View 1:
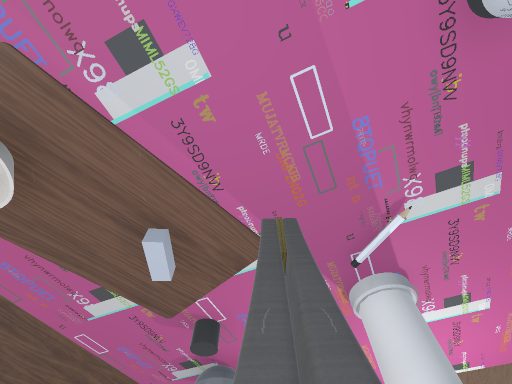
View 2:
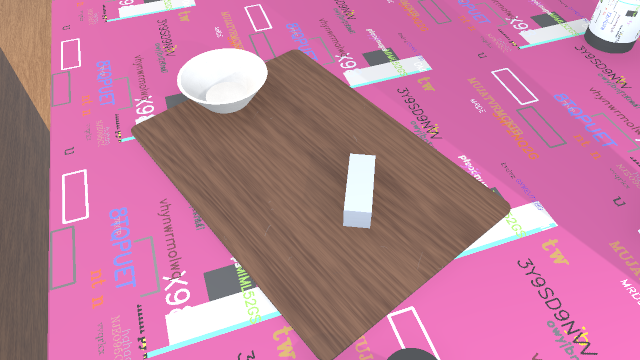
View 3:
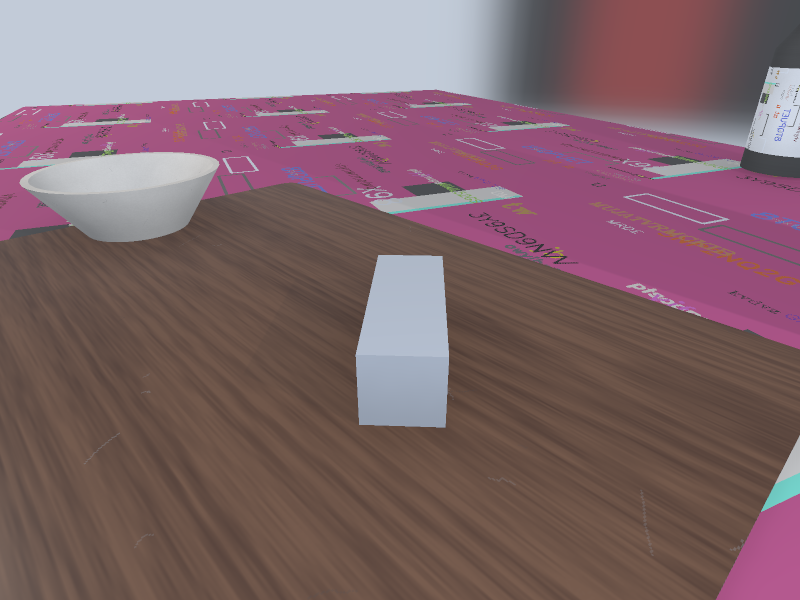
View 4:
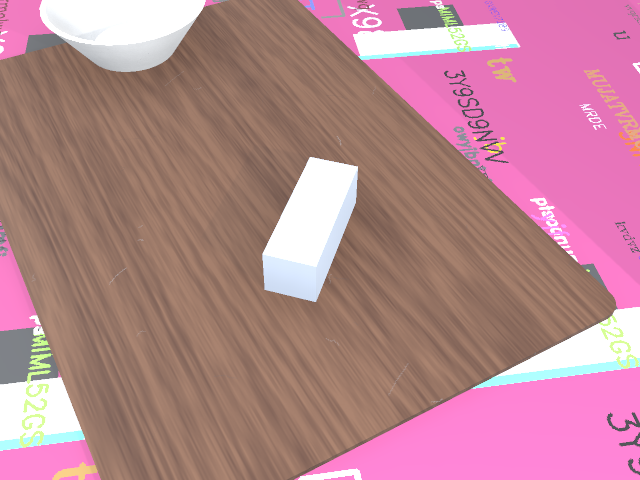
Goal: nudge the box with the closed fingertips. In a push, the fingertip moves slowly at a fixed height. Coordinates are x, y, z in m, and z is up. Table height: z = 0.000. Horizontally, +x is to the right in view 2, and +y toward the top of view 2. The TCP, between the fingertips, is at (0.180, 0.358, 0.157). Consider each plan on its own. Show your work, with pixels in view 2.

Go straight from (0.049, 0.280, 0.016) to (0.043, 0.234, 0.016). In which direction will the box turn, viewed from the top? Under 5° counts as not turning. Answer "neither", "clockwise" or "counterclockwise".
Center of mass: (359, 189)
Path: (365, 128) to (362, 162)
The line of the push goes through the center of mass.
That leaves almost no lever to turn it.
Answer: neither

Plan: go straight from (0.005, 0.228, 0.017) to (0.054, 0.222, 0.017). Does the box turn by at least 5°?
Center of mass: (359, 189)
Path: (321, 166) to (373, 170)
Looking along the push, its line passes 0.020 m left of the center of mass.
Pushing on the left turns it clockwise.
Answer: Yes.
